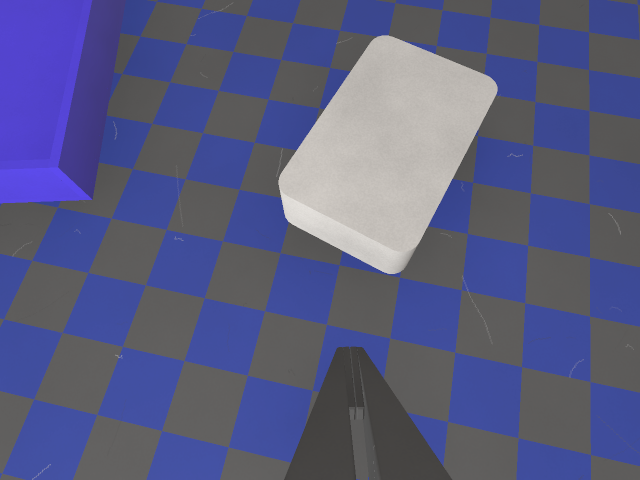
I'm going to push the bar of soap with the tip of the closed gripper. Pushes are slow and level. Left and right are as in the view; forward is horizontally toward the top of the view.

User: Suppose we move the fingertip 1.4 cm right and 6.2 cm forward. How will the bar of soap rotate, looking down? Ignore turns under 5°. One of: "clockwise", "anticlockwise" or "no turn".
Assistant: no turn

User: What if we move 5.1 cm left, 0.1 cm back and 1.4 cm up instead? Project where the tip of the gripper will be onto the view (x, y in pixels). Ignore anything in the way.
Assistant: (205, 348)
